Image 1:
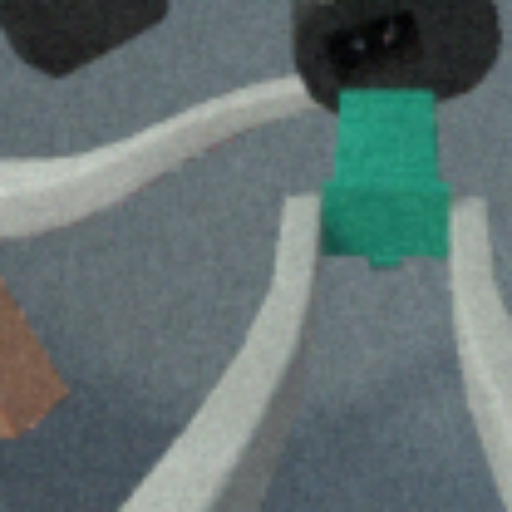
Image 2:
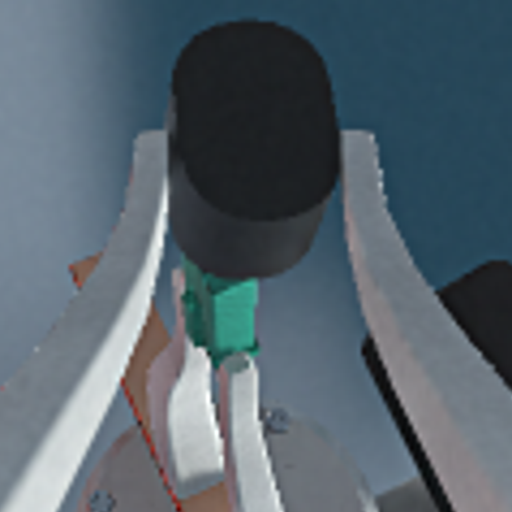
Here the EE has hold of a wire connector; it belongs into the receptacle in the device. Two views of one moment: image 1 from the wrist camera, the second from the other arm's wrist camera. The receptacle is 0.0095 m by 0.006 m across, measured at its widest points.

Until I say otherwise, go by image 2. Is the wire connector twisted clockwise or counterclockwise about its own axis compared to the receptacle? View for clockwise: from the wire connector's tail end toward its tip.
Clockwise
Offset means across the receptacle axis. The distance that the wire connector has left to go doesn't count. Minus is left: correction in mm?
1.7 mm
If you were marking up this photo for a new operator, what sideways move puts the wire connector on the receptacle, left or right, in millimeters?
Right, 1.7 mm
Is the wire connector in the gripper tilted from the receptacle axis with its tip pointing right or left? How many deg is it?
Left, 6 deg
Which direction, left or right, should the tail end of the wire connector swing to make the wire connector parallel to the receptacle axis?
Left
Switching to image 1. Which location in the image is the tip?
[387, 117]
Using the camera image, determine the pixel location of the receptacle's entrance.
[374, 47]
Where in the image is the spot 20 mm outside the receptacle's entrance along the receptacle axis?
[382, 138]
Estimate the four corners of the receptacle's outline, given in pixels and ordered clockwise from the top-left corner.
[320, 34], [411, 8], [427, 60], [338, 86]
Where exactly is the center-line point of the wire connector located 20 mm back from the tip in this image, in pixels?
[386, 200]
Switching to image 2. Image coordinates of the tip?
[217, 251]
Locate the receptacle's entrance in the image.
[245, 206]
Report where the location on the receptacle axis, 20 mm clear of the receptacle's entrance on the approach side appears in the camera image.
[225, 276]
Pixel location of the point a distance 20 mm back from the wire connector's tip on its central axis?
[220, 313]
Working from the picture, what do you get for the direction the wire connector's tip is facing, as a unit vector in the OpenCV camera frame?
[0.00, -0.43, -0.90]
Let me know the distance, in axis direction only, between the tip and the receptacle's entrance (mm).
12.7 mm
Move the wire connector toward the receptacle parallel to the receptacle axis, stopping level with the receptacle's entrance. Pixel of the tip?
[229, 205]
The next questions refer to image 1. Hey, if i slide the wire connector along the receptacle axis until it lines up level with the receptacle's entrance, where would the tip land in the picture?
[382, 61]
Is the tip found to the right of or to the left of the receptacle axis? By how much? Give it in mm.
Right, 0.7 mm
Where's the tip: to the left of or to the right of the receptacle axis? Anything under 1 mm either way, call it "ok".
ok
